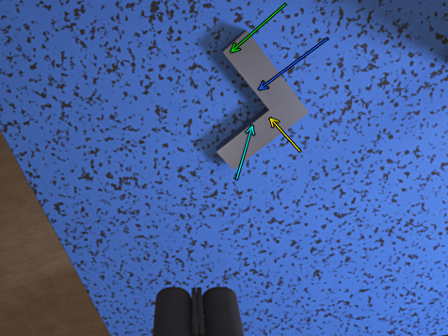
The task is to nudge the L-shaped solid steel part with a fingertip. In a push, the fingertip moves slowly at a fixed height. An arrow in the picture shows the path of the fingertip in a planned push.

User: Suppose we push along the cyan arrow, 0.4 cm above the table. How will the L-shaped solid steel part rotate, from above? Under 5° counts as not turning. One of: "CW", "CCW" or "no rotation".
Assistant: CW
